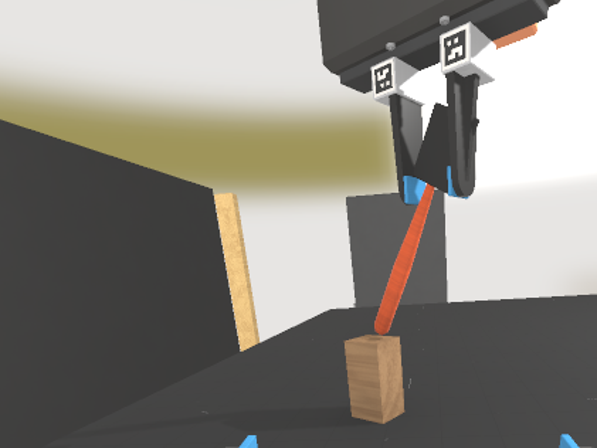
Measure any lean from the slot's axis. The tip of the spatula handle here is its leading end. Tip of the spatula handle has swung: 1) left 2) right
1

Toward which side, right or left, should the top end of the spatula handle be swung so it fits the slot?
left

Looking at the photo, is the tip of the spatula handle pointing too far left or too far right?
It's pointing too far left.

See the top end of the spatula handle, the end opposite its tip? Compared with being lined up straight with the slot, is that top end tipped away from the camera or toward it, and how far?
Toward the camera, 22 degrees.

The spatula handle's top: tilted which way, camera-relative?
Toward the camera.

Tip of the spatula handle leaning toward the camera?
No

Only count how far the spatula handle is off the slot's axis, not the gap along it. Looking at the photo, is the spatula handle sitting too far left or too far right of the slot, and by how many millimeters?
Too far right, 6.0 mm

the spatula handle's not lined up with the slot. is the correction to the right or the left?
to the left

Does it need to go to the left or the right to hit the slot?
left
